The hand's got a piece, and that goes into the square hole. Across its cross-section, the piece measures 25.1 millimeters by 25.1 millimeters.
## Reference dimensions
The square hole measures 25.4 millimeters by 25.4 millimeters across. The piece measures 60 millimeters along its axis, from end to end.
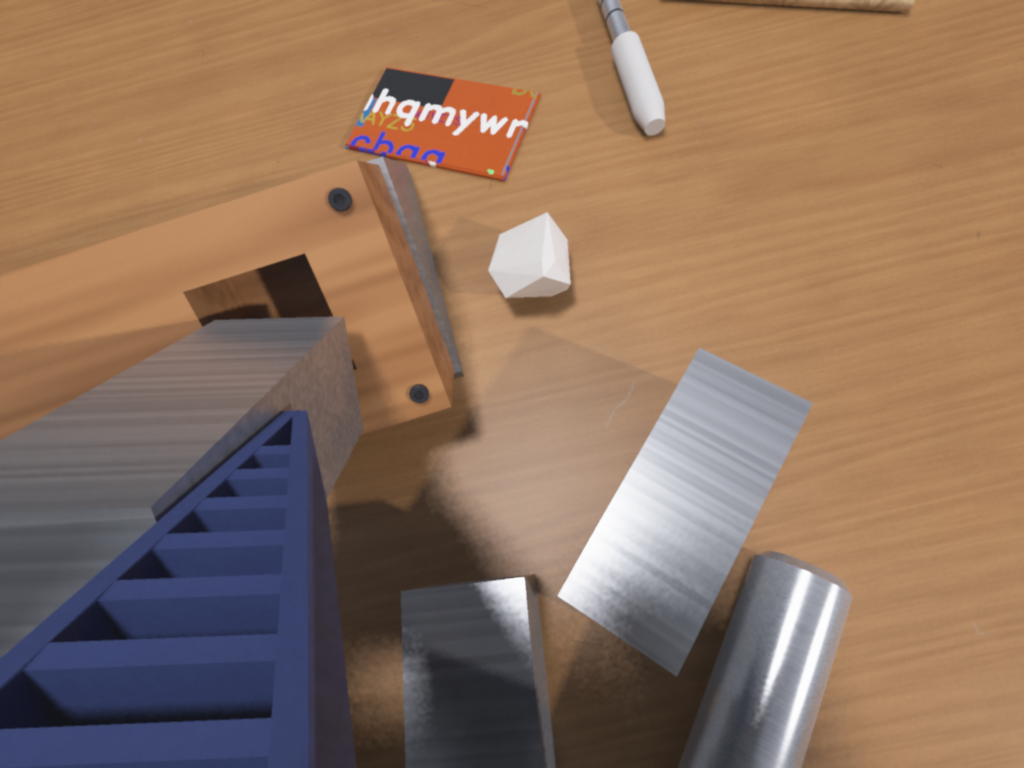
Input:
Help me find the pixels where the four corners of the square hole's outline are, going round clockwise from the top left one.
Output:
(182, 292), (305, 253), (357, 369), (245, 404)
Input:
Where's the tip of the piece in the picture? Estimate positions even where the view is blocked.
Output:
(292, 377)
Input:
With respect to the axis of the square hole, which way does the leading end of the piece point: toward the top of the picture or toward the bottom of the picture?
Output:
up
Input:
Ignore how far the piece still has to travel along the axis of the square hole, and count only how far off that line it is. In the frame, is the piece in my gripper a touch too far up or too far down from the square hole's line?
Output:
down
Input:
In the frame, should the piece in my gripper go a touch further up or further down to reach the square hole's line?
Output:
up
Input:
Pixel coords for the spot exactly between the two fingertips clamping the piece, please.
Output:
(204, 462)
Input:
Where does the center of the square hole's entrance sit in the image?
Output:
(273, 332)
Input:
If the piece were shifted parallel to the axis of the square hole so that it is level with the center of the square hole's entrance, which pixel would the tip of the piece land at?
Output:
(298, 371)
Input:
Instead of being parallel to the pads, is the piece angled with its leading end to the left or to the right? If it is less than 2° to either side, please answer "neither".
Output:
neither
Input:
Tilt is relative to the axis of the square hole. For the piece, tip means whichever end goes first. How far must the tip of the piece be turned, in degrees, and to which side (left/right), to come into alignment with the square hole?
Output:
4 degrees, left
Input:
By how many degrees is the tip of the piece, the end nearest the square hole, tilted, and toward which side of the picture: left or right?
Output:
4° to the right
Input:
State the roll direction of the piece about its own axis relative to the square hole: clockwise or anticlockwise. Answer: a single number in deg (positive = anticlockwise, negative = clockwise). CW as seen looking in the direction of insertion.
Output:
-15
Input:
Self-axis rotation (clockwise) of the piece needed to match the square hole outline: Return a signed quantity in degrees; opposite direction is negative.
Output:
-15
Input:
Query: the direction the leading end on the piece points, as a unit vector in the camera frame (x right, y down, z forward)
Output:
[-0.03, -0.41, 0.91]
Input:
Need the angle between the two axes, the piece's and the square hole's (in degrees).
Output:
5
